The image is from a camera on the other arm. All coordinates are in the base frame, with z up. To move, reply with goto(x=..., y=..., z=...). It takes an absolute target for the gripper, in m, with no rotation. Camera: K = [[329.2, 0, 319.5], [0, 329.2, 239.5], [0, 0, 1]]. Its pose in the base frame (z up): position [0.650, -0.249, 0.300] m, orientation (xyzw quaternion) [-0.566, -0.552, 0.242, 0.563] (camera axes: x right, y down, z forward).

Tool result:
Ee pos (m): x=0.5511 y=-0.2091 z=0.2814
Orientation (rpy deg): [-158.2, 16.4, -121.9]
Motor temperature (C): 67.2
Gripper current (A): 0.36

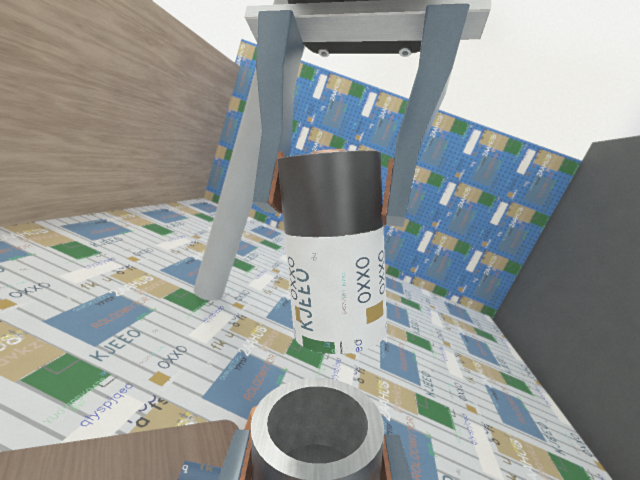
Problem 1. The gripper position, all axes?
x=0.5511 y=-0.2091 z=0.2814
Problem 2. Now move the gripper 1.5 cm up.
goto(x=0.5511, y=-0.2091, z=0.2964)
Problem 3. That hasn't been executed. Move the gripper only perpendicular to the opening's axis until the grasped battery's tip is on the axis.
goto(x=0.5616, y=-0.2198, z=0.2795)
